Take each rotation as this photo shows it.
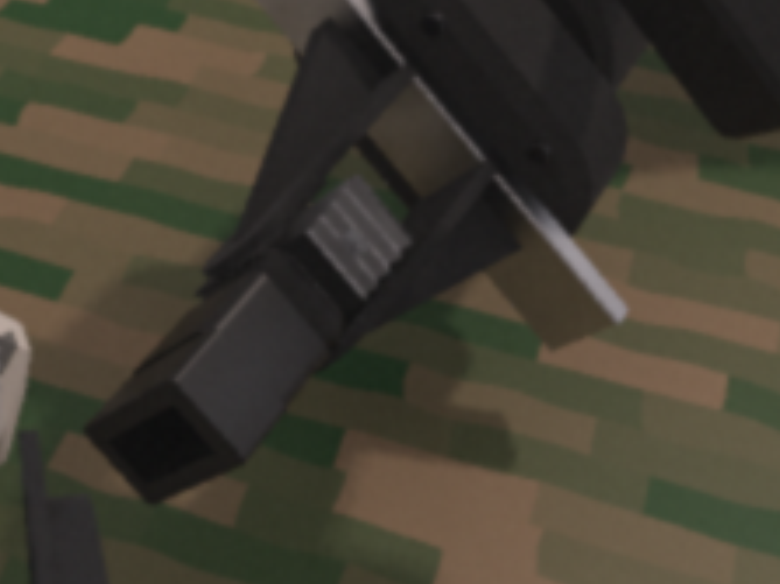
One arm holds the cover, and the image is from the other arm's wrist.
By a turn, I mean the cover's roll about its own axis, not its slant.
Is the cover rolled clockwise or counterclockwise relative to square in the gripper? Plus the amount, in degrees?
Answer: 0.0°
